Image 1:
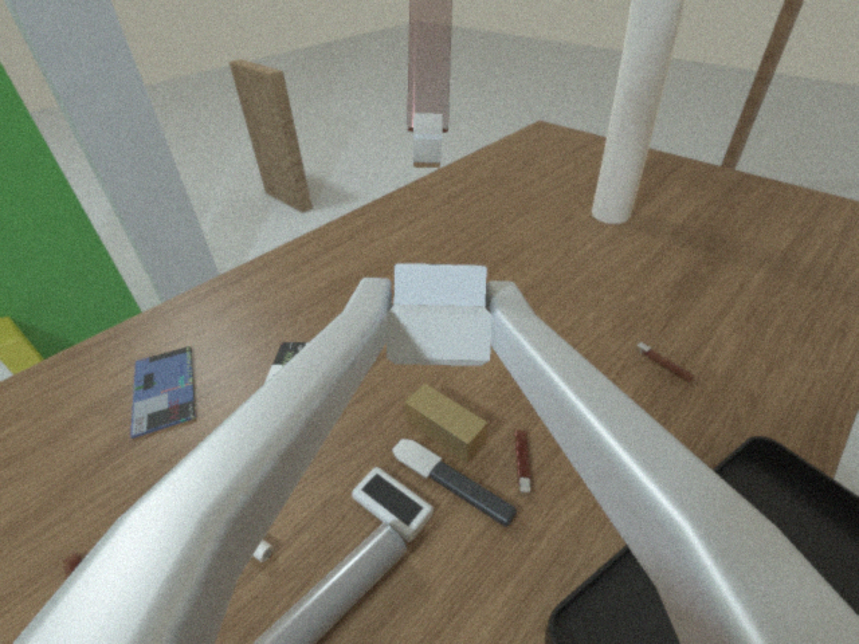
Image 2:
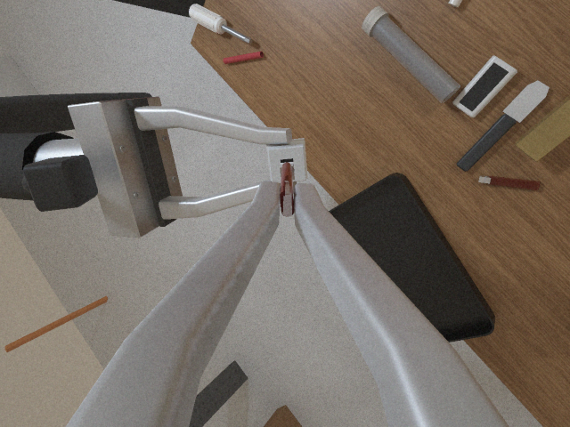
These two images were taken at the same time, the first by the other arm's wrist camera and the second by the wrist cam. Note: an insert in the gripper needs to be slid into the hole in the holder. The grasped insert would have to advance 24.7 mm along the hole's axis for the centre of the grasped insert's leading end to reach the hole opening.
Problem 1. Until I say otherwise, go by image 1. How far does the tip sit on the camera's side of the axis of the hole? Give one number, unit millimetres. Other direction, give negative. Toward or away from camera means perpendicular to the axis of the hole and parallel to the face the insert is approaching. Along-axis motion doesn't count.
-0.4

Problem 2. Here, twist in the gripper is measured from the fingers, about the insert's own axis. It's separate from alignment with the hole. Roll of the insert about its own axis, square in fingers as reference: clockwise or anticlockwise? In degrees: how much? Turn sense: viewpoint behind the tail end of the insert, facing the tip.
Anticlockwise, 9°

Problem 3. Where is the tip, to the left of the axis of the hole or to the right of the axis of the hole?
Left

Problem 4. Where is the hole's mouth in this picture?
(439, 264)

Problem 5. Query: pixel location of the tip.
(426, 165)

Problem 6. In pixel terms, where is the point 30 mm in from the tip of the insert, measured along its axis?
(430, 37)

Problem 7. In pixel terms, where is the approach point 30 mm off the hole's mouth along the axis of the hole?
(442, 143)

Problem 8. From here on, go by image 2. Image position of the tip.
(287, 168)

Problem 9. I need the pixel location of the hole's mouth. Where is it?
(287, 165)

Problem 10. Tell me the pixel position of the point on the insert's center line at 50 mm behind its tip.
(287, 198)

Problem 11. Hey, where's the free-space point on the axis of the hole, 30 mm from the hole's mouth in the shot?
(287, 178)

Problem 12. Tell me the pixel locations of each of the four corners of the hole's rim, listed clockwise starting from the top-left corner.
(280, 159), (293, 158), (294, 171), (281, 172)

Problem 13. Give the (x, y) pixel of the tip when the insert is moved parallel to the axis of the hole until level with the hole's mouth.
(287, 159)

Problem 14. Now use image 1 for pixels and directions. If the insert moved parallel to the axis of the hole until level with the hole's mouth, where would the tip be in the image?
(424, 264)
